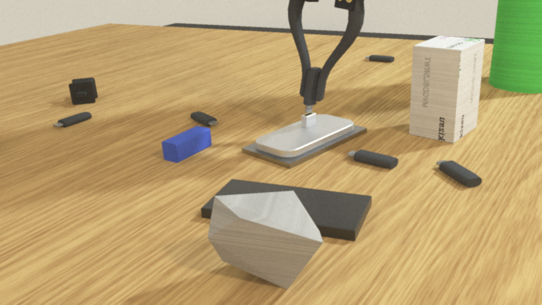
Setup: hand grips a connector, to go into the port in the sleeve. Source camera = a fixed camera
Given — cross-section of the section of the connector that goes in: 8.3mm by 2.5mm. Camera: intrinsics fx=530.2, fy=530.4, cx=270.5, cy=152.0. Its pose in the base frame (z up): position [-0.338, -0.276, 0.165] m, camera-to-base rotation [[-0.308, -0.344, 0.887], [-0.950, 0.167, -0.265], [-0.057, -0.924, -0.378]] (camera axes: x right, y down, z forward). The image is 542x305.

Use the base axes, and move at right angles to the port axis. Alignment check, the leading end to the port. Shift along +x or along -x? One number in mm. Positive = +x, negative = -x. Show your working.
Move right ≈ 0.0 mm, along [-0.36, -0.93, 0.00]
Move to the far side ≈ 0.1 mm, along [0.93, -0.36, 0.00]
x: 0.0 × -0.36 + 0.1 × 0.93 = 0.1 mm
=> +0.1
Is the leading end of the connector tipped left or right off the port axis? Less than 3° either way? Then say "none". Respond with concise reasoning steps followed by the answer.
Leading end at (308, 111)
30 mm back along its center line: (313, 78)
If it were straight, that would be at (307, 77)
The difference has a component of 6.5 px right
At about 1.19 px/mm, that's 6.5 / 1.19 = 5.5 mm
Its tail end leans asin(5.5 / 30) = 11° that way, so its leading end points left
=> left
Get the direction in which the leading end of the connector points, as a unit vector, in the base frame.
[0.04, 0.18, -0.98]
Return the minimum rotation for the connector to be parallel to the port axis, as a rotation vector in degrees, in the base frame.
[-10, 3, 0]
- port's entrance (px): (308, 114)
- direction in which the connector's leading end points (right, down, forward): [-0.13, 0.92, 0.36]
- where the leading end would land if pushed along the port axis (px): (308, 114)
